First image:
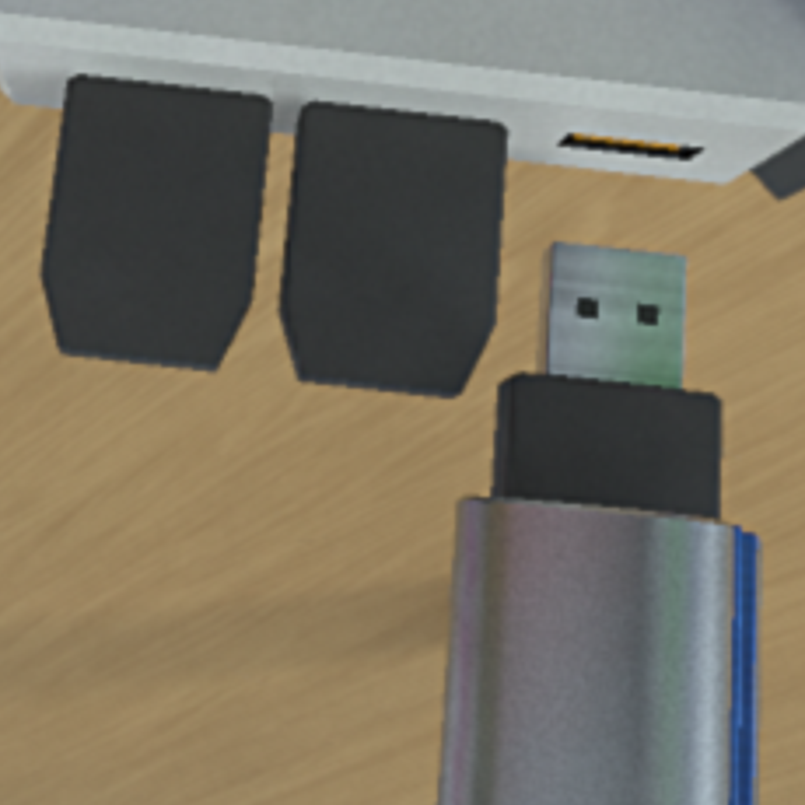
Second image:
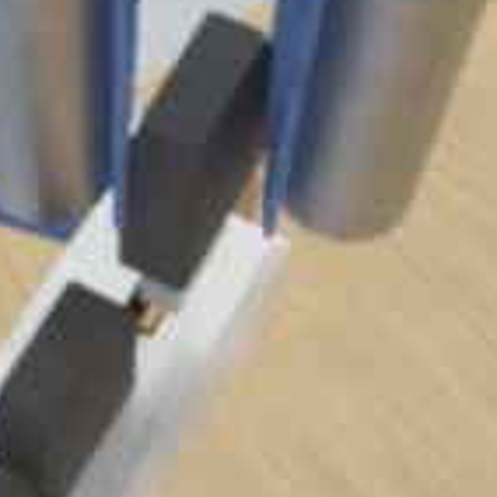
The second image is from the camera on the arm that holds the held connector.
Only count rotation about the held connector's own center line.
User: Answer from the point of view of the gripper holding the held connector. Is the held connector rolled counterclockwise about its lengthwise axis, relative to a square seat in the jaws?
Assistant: No

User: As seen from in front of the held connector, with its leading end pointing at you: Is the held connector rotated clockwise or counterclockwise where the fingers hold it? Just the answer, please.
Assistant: Counterclockwise

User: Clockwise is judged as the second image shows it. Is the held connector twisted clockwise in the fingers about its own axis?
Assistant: Yes
